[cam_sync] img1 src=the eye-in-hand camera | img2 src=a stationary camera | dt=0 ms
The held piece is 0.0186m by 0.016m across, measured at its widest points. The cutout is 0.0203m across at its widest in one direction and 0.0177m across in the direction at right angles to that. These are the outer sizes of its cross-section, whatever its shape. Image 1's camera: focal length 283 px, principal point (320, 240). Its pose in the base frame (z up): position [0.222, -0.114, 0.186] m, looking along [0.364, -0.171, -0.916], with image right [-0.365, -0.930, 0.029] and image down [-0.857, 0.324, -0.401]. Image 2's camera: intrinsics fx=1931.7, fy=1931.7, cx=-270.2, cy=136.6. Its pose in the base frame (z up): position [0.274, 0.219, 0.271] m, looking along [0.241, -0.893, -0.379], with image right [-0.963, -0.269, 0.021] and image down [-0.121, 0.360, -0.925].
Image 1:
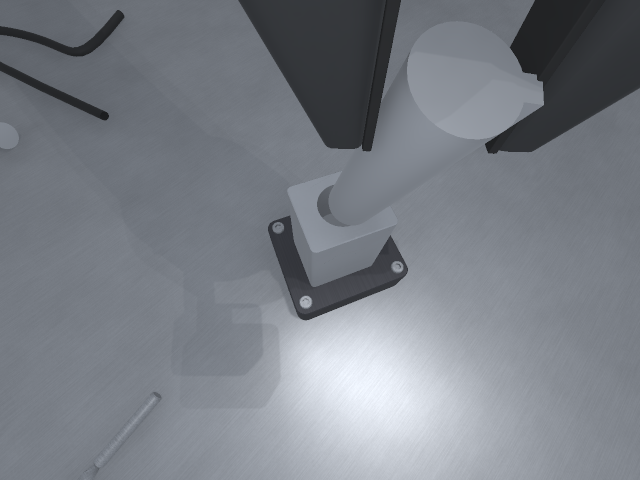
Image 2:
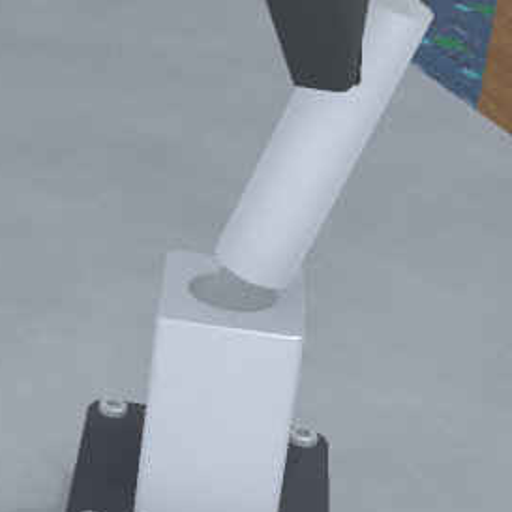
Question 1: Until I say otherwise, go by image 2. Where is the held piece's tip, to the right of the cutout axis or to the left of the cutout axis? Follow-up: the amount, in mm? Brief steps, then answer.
Bottom at (252, 265), cutout at (232, 291)
Gap along the axis ≈ 5.5 mm
Pushed straight in, it lands at (249, 290)
Its miss has a component of 15.9 px to the right
Scale that way ≈ 5.17 px/mm
Offset = 15.9 / 5.17 = 3.1 mm
Answer: right, 3.1 mm

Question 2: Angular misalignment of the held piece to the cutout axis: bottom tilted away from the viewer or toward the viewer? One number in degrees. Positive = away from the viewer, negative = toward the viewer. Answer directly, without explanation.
0

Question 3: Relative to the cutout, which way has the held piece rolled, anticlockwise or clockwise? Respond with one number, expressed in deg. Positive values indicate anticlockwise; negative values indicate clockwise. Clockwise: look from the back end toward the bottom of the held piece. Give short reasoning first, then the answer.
Across its bottom, its midline runs from (219, 244) to (286, 286)
Matched to the cutout, that would run from (215, 249) to (290, 281)
So it's rolled about 23° clockwise
Answer: -23

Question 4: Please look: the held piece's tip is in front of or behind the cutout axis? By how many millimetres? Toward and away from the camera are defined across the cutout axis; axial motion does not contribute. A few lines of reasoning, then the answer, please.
Image 2: bottom at (252, 265), cutout at (232, 291)
Image 1: bottom at (351, 202), cutout at (341, 204)
Let g be the gap along the axis, d the offset away from image 2's camera, and s the offset to the right in image 2
s ≈ 3.1 mm
In image 2 it looks 5.8 mm out along the axis: 0.9 g + 0.43 d = 5.8
In image 1 it looks 3.2 mm across the axis (right is positive): 0.86 d + 0.52 s = 3.2
Solving: g = 5.6 mm, d = 1.8 mm
Answer: behind, 1.8 mm

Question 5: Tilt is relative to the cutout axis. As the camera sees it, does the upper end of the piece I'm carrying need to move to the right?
No

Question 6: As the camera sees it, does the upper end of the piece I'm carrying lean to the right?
Yes
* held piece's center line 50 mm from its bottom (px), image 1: (425, 124)
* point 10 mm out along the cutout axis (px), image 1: (344, 188)
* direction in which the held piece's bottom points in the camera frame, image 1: [-0.13, 0.12, 0.98]
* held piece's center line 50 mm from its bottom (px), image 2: (366, 49)
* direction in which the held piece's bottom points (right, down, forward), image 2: [-0.31, 0.84, 0.44]
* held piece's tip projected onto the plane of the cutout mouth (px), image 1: (349, 210)

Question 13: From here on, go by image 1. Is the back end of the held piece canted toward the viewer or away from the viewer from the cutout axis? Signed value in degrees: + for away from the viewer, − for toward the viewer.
-15
